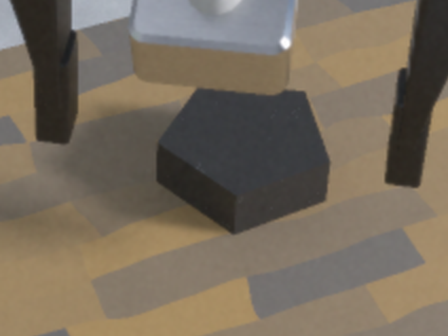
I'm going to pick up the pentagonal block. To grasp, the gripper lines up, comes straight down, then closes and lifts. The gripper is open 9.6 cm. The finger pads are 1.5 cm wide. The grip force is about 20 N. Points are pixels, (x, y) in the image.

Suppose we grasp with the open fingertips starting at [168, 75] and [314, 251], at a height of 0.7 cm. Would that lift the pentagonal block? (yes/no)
yes
